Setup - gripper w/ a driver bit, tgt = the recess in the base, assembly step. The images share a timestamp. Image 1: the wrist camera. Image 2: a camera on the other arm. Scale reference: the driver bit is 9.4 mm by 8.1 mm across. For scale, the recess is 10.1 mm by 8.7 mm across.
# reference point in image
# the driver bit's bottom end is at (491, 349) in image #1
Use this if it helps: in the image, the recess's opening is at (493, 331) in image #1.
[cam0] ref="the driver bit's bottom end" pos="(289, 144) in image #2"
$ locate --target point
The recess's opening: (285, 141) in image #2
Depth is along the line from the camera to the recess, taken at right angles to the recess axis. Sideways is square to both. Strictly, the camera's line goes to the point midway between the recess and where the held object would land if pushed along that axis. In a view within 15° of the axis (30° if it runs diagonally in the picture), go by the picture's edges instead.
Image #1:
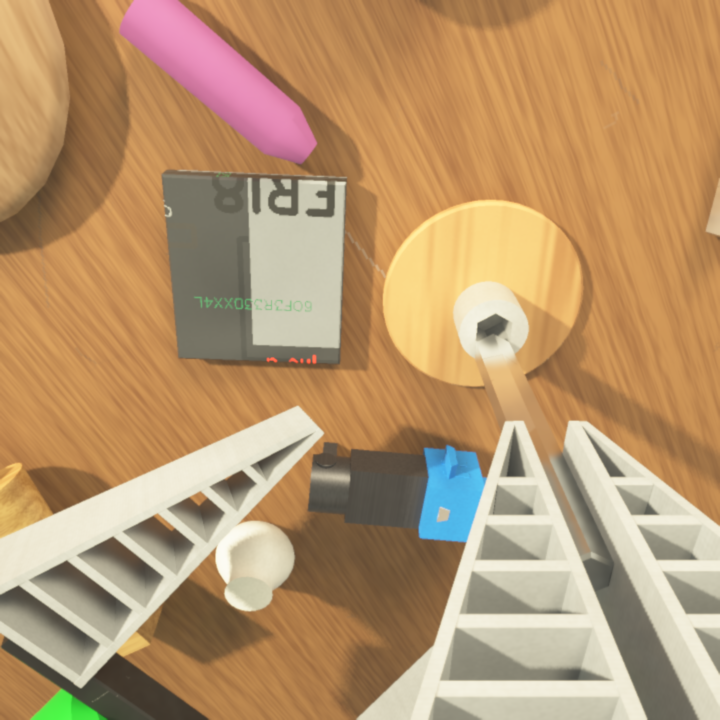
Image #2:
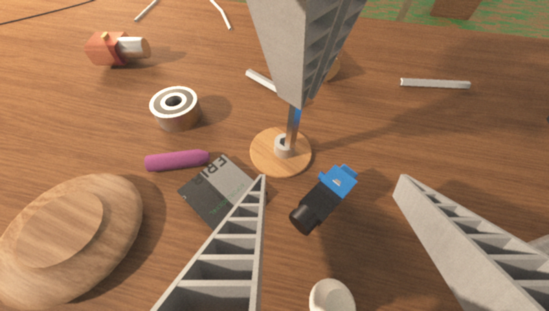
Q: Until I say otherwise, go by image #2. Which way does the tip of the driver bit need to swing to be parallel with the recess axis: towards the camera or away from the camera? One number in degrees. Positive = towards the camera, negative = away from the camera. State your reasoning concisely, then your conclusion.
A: If it were straight, the driver bit would be seen about 38° from end-on
It's seen about 38° from end-on
Its rear end leans 38 - 38 = 0°
Answer: 0
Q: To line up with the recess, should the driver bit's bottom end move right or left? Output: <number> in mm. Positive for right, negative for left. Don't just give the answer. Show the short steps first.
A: Tip at (289, 144), recess at (285, 141)
Gap along the axis ≈ 0.5 mm
Pushed straight in, it lands at (289, 144)
Its miss has a component of 4.9 px right
Scale that way ≈ 1.27 px/mm
Offset = 4.9 / 1.27 = 3.9 mm
Answer: -3.9
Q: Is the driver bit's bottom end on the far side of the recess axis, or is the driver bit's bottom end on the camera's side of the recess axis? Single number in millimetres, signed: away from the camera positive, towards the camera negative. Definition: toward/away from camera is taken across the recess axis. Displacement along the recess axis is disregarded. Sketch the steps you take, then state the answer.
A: Image #2: tip at (289, 144), recess at (285, 141)
Image #1: tip at (491, 349), recess at (493, 331)
Let g be the gap along the axis, d the offset away from image #2's camera, and s the offset to the right in image #2
s ≈ 3.9 mm
In image #2 it looks -1.9 mm out along the axis: 0.62 g + 0.79 d - 0.01 s = -1.9
In image #1 it looks -2.3 mm across the axis (right is positive): 0.99 d + 0.11 s = -2.3
Solving: g = 0.5 mm, d = -2.8 mm
Answer: -2.8
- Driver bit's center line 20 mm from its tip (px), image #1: (508, 390)
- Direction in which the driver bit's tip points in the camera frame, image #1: [-0.01, -0.47, 0.88]
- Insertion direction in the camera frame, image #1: [0.00, -0.47, 0.88]
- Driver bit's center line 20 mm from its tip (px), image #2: (292, 127)
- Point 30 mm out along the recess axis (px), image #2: (288, 114)
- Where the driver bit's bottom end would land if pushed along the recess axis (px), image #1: (490, 348)
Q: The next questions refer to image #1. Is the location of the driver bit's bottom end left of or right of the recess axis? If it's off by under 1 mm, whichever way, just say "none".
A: Left
